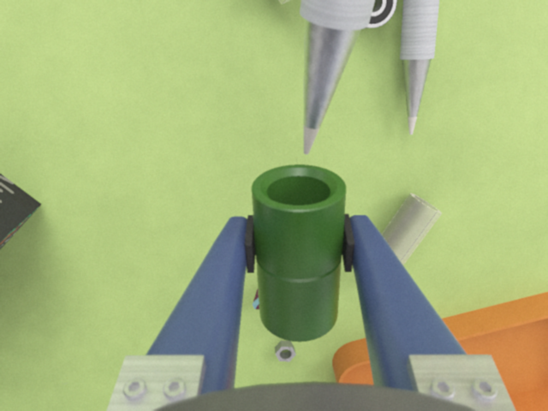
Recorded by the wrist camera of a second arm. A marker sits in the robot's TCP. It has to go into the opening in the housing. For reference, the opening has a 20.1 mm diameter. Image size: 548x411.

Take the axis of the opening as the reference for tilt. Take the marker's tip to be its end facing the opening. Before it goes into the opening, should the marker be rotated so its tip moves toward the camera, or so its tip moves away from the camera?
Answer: It should be rotated so its tip moves toward the camera.
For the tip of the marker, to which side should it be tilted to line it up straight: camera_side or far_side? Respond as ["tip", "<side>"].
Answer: ["tip", "camera_side"]
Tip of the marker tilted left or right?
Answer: Left
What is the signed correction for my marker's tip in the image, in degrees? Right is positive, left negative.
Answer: 9.2°
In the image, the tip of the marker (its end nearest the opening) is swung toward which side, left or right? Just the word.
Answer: left
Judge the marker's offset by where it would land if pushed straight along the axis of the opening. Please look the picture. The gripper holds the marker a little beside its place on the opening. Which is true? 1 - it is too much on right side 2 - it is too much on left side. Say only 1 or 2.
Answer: 1
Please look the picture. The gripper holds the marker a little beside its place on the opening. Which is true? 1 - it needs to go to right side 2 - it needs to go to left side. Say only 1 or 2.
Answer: 2
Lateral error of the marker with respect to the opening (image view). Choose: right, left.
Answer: Right
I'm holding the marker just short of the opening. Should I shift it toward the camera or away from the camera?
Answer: I should shift it toward the camera.
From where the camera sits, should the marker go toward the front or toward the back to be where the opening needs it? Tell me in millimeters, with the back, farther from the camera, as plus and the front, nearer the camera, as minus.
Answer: -6 mm
